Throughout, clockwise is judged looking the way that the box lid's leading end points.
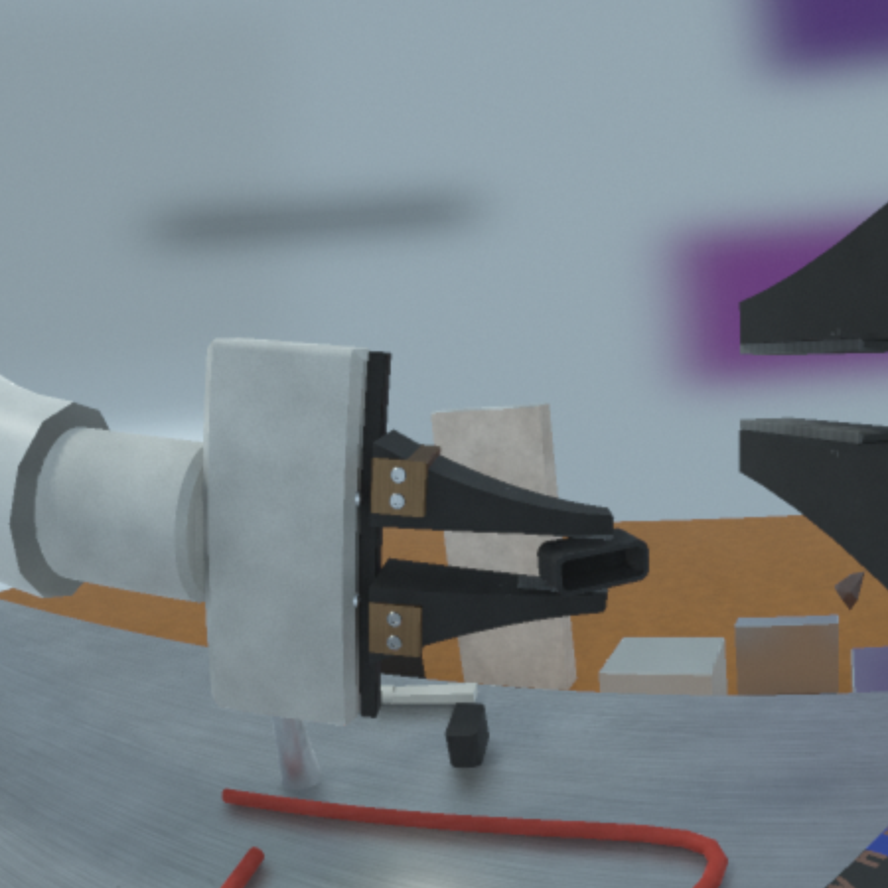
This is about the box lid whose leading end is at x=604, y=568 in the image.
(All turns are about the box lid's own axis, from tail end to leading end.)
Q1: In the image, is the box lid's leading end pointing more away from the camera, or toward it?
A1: toward
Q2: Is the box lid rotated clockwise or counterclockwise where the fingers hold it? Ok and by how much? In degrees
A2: clockwise, 9 degrees
